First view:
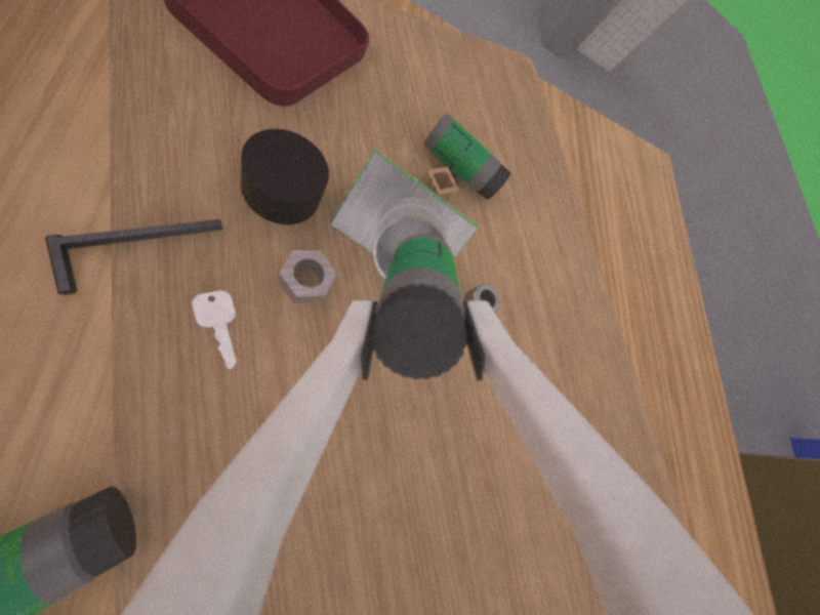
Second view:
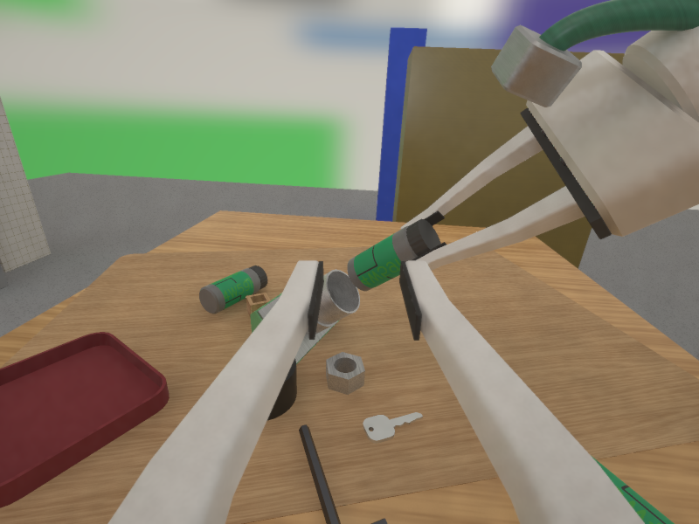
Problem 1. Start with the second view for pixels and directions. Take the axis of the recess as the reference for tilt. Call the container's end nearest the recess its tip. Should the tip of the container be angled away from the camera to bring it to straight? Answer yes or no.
no
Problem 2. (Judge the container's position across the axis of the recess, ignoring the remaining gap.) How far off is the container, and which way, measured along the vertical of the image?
5.9 mm toward the top
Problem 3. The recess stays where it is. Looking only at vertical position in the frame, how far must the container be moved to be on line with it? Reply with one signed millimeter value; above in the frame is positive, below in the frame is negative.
-5.9 mm
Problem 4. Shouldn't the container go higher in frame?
No
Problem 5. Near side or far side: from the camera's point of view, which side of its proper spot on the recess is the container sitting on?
Far side
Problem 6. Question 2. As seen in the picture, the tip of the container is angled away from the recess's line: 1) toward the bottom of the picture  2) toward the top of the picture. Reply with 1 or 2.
2
